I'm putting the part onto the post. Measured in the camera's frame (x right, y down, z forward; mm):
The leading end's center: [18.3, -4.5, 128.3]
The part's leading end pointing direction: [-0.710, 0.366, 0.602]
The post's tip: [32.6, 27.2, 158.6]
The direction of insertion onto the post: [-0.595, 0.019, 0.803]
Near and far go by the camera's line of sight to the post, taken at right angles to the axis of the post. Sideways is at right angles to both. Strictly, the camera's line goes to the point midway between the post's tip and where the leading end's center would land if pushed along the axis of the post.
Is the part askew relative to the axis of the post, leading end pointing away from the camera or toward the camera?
toward

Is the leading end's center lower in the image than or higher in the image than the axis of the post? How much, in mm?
higher, 28.7 mm

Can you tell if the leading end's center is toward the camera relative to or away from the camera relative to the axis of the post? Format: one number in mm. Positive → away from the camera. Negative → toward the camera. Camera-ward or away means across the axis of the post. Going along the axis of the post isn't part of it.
-32.1

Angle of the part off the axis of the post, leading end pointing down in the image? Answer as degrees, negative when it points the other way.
21.5
